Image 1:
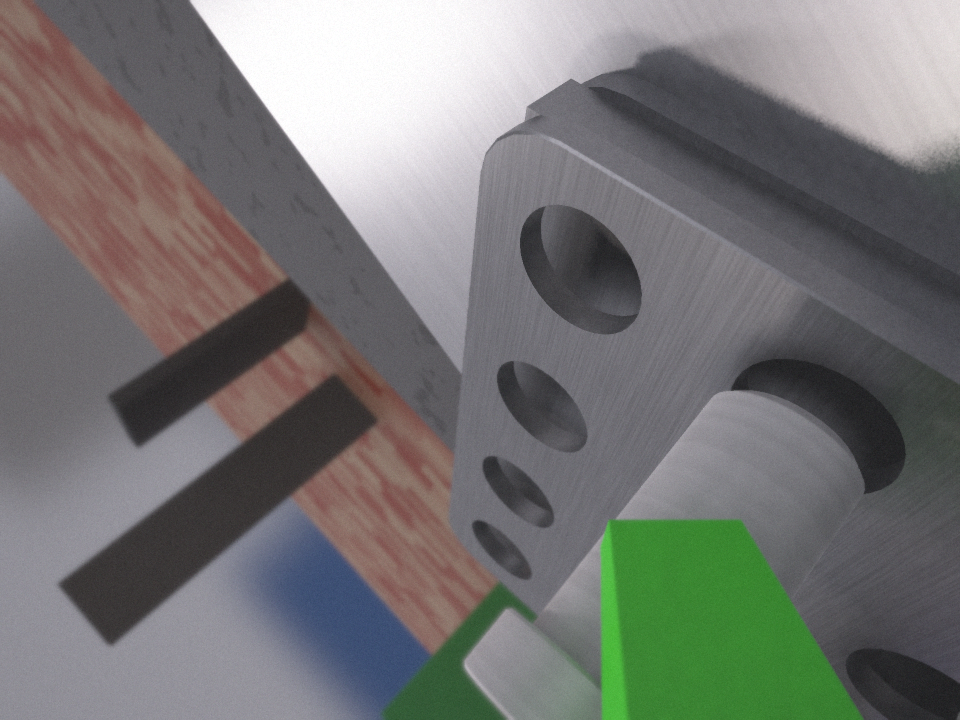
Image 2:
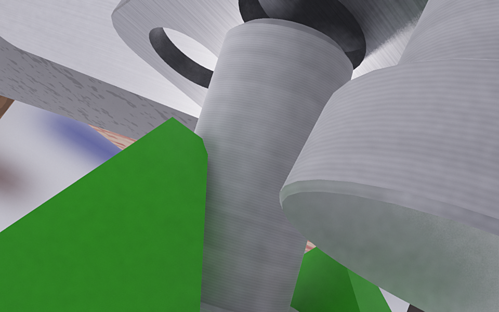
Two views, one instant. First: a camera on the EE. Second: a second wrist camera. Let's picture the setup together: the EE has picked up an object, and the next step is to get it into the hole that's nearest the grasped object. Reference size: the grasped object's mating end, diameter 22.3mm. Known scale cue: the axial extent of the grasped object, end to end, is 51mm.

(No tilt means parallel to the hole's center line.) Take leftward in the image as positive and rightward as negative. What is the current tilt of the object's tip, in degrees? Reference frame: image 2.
13°
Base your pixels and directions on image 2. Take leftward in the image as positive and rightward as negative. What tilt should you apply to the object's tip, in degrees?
-13°
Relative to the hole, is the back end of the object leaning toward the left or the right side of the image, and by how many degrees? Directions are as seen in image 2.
Toward the right side, 13 degrees
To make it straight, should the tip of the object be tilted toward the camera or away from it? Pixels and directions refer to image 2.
The tip should be tilted 7° away from the camera.
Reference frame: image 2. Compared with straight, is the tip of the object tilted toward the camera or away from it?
The tip is tilted 7° toward the camera.
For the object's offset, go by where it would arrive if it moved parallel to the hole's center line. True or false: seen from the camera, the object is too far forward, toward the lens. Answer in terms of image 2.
False
